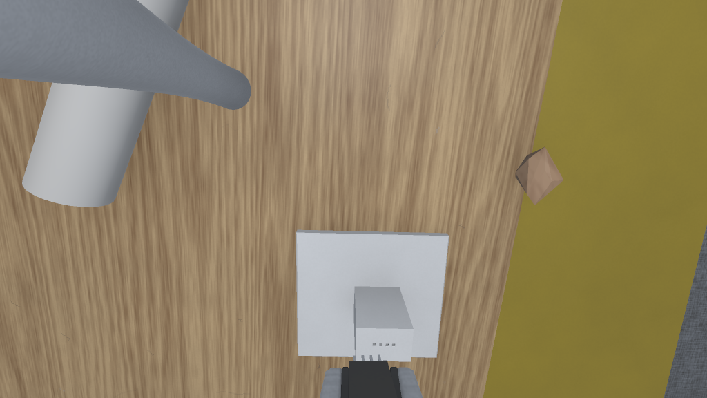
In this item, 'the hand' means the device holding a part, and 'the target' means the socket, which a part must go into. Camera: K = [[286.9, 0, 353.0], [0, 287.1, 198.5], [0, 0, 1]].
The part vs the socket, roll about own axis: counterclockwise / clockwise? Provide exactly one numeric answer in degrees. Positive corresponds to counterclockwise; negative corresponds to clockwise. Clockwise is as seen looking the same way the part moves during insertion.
2
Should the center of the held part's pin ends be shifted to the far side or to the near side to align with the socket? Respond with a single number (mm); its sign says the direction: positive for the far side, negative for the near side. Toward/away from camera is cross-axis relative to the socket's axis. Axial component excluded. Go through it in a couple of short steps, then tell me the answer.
Tip at (366, 356), socket at (384, 345)
Gap along the axis ≈ 20.4 mm
Pushed straight in, it lands at (363, 316)
Its miss has a component of 30.5 px to the near side
Scale that way ≈ 2.28 px/mm
Offset = 30.5 / 2.28 = 13.4 mm
Answer: 13.4
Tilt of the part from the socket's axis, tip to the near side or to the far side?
Far side
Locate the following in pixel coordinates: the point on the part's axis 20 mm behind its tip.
(372, 395)
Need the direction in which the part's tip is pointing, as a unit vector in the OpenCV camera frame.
[-0.02, 0.06, 1.00]
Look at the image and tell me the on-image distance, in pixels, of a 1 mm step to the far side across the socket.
2.2
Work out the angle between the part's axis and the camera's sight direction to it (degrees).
25°
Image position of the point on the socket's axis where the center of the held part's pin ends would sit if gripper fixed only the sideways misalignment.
(391, 389)
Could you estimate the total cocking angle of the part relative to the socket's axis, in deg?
16°
